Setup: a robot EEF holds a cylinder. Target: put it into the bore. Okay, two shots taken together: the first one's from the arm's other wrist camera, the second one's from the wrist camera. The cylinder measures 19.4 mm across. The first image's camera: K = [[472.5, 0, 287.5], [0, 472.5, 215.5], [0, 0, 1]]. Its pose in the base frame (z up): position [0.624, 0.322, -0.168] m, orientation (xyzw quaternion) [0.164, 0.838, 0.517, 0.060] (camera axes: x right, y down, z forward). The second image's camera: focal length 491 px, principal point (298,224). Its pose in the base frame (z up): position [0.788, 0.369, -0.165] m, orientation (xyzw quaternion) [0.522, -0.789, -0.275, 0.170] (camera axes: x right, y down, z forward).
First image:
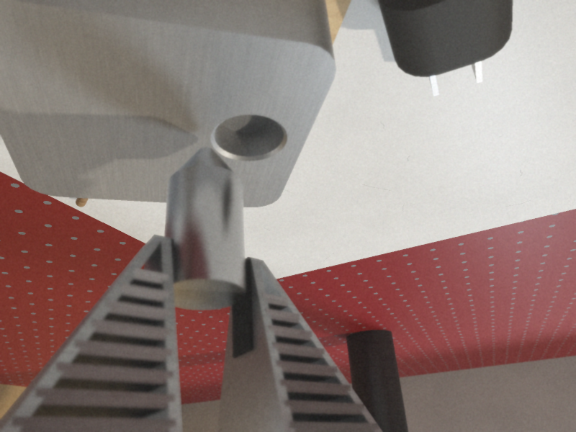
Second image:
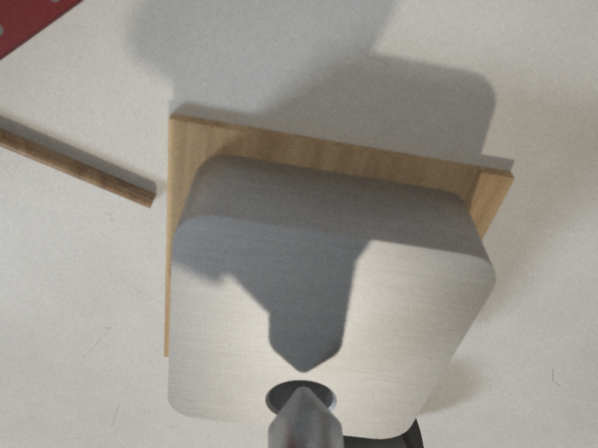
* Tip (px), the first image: (206,152)
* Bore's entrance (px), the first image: (249,139)
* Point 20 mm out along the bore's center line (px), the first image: (251,201)
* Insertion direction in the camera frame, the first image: [-0.07, -0.89, 0.46]
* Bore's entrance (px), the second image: (301,401)
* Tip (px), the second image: (302,391)
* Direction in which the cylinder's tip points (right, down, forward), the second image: [-0.04, -0.61, 0.79]
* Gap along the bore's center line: 4 mm
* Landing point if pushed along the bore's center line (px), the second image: (303,377)
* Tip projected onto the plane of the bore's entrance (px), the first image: (206,139)

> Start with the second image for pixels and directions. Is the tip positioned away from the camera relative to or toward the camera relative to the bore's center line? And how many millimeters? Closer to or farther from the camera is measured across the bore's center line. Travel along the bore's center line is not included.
12 mm toward

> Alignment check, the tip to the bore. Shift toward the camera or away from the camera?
Away

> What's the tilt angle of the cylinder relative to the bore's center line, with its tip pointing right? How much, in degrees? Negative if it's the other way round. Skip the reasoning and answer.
-3

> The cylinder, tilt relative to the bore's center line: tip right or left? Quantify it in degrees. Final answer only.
3° left
